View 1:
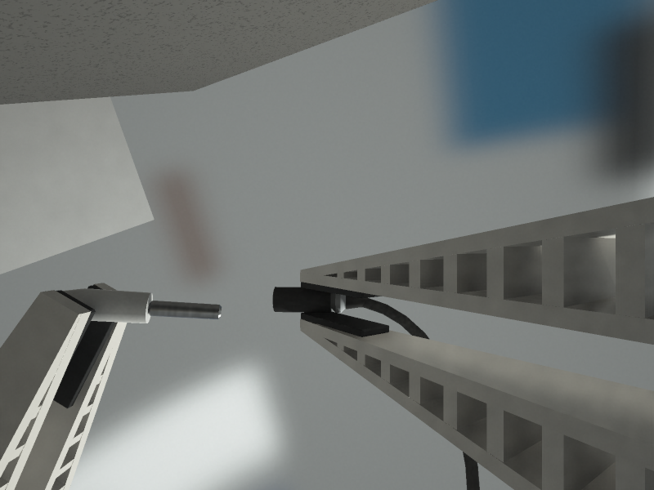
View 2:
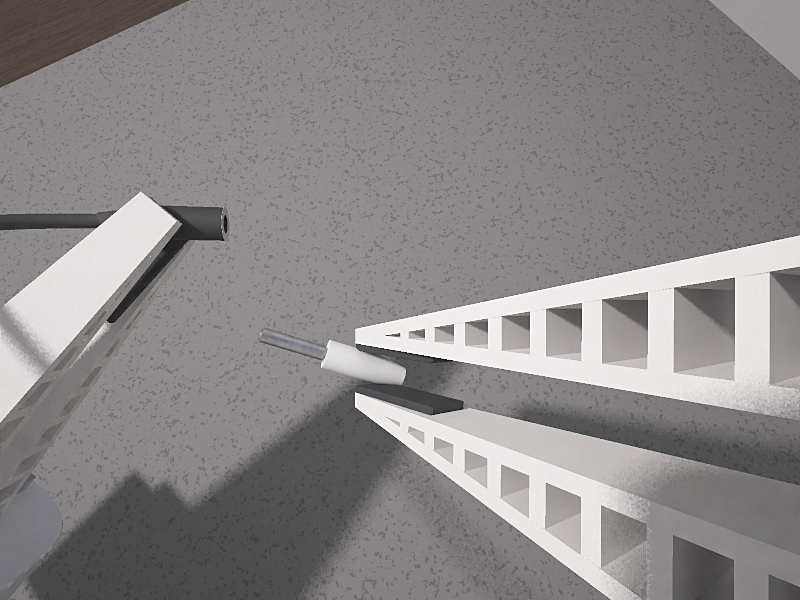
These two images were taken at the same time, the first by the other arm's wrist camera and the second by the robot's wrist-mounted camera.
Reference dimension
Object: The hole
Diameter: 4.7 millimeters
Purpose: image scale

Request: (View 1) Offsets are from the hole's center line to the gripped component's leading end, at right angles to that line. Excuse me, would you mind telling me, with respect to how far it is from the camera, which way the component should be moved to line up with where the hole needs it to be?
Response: Farther from the camera
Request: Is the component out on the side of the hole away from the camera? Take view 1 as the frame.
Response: No
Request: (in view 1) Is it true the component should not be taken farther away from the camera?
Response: No
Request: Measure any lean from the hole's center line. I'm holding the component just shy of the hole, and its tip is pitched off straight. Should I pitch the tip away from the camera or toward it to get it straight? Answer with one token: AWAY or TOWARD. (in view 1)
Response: TOWARD
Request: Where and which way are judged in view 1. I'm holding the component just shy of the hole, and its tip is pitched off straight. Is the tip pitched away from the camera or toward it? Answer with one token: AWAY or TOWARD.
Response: AWAY
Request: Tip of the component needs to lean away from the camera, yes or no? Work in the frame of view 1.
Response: No
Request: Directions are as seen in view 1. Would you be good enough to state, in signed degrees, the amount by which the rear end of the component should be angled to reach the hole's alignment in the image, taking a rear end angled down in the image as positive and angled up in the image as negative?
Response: +3°
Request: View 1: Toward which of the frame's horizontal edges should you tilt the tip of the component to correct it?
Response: Toward the top edge
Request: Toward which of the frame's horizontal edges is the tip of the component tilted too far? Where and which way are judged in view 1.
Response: Toward the bottom edge
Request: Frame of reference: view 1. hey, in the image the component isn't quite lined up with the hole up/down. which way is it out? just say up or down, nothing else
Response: down
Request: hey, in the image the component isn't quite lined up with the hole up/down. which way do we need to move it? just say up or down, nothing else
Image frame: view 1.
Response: up
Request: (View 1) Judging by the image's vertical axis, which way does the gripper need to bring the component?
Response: Up
